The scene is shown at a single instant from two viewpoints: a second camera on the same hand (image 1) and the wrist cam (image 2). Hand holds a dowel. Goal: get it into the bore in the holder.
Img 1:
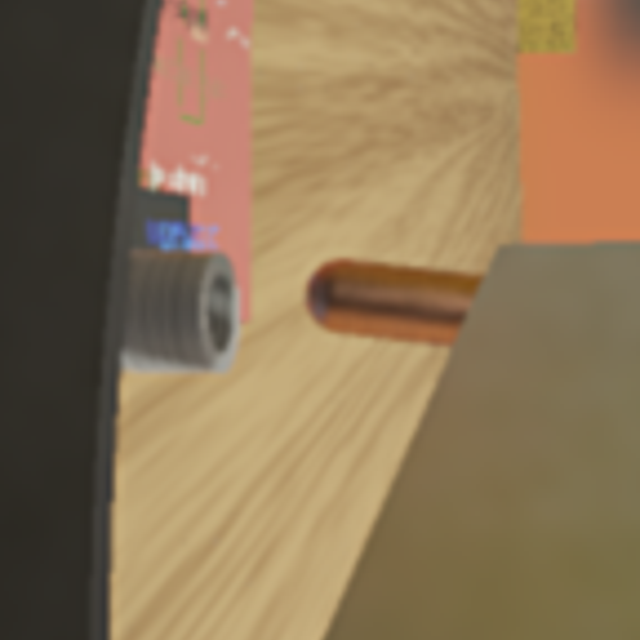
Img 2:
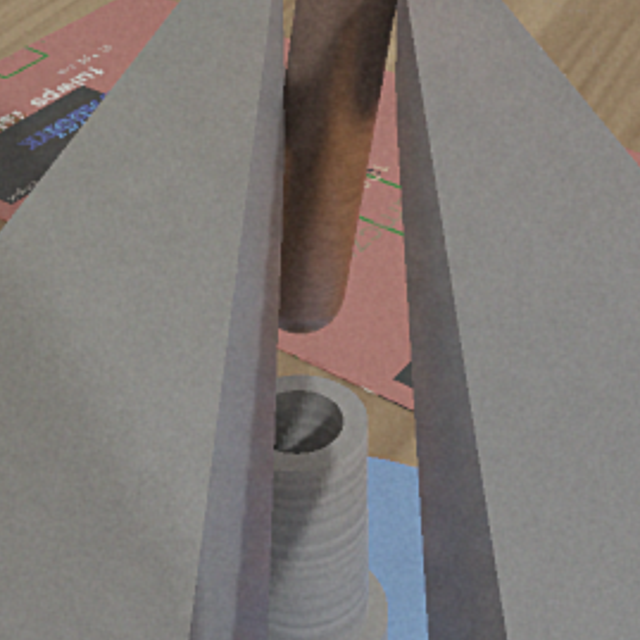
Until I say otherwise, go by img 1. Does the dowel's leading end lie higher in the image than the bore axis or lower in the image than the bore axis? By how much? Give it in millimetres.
Higher, 2 mm
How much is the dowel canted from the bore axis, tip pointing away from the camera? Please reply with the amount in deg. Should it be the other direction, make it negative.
-5
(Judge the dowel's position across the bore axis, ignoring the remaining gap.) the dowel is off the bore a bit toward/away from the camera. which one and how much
away, 3 mm
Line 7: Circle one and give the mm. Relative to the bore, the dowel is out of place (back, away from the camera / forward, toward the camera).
Back, away from the camera, 3 mm
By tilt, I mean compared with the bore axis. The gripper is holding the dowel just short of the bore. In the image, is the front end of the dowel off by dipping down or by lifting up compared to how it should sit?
up
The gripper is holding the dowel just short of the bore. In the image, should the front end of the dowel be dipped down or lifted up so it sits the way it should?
down
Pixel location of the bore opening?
(221, 312)
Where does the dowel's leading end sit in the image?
(305, 291)
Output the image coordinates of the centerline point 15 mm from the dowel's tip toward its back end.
(443, 308)
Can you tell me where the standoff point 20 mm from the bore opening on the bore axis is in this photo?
(403, 312)
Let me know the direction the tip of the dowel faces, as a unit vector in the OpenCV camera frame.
[-0.99, -0.11, -0.06]
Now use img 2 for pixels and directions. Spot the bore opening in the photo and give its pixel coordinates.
(297, 421)
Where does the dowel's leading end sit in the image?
(295, 323)
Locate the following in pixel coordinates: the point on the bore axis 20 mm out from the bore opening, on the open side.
(291, 245)
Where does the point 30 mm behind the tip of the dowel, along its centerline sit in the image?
(340, 40)
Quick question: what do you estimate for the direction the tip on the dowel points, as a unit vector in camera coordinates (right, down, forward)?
[-0.13, 0.87, 0.48]
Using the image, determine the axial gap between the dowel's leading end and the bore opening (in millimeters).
9 mm
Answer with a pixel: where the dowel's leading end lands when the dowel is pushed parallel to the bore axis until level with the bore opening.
(297, 396)
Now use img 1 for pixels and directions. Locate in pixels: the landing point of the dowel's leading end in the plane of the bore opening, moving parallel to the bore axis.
(229, 292)
